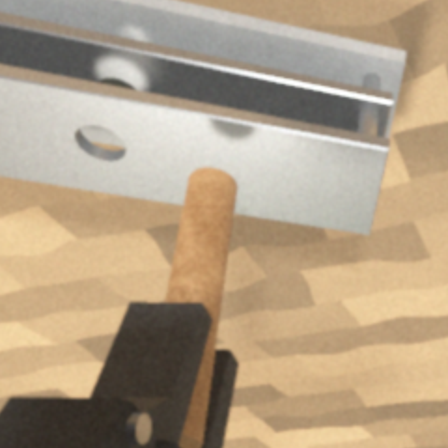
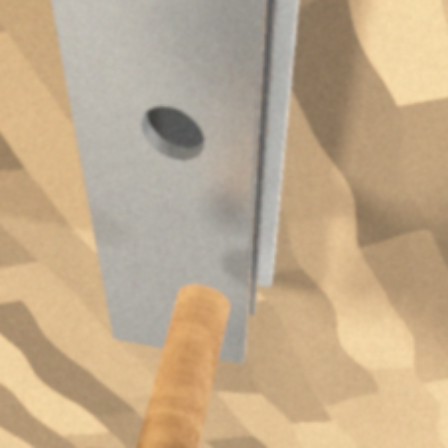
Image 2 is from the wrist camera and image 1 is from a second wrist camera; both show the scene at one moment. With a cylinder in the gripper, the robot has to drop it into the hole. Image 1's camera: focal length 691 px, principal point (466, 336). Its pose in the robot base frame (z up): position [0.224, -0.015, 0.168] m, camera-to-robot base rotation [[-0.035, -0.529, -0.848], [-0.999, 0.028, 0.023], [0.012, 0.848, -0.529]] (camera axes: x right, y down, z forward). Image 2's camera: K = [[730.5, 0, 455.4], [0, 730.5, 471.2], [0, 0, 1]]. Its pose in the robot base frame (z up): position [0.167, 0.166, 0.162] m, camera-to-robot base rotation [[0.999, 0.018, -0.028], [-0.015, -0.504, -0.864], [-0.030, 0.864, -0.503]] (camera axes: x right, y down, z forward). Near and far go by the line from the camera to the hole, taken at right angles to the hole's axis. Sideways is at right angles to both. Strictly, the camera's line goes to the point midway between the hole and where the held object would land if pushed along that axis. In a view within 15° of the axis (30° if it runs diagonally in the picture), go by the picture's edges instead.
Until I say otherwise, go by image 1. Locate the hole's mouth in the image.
(100, 143)
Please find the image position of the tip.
(213, 184)
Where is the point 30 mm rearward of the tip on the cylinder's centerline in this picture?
(196, 288)
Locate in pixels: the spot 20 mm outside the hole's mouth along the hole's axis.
(77, 204)
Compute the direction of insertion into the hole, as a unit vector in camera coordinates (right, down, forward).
[-0.01, -0.85, 0.53]
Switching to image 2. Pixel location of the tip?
(204, 301)
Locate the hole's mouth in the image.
(173, 134)
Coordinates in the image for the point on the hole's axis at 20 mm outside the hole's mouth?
(148, 204)
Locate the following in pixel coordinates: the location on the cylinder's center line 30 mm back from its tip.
(174, 419)
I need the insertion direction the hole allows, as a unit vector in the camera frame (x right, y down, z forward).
[0.03, -0.86, 0.50]
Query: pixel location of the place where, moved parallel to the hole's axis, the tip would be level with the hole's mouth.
(217, 254)
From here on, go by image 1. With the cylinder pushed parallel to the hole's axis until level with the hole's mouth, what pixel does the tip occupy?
(224, 141)
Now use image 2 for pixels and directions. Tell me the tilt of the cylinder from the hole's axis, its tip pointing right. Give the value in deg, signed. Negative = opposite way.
-1
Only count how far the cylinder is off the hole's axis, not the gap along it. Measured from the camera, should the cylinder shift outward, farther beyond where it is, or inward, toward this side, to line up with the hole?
Inward
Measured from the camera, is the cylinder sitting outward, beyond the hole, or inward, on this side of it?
Outward
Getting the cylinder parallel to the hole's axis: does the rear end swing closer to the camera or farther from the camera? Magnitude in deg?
Closer, 3 deg
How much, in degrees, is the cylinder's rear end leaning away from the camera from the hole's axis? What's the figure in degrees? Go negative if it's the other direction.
3
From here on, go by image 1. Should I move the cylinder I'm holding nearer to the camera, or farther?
I should move it farther.
